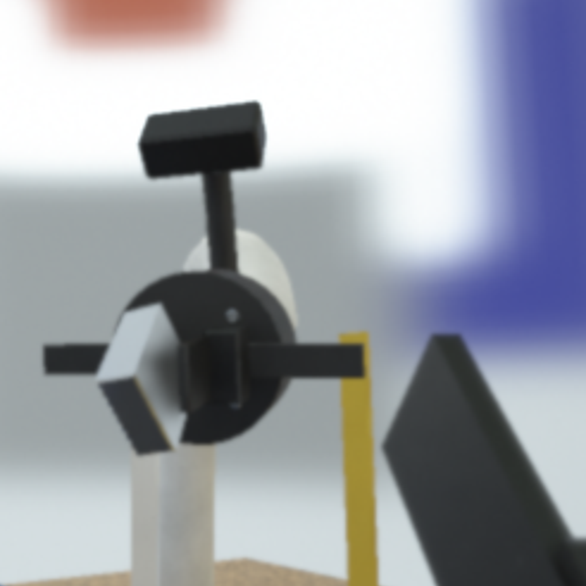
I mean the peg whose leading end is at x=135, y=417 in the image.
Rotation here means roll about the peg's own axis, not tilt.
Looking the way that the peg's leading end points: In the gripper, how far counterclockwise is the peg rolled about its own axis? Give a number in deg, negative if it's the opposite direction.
-13
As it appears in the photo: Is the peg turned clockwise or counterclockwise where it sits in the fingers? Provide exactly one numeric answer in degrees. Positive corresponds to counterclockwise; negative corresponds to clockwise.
13
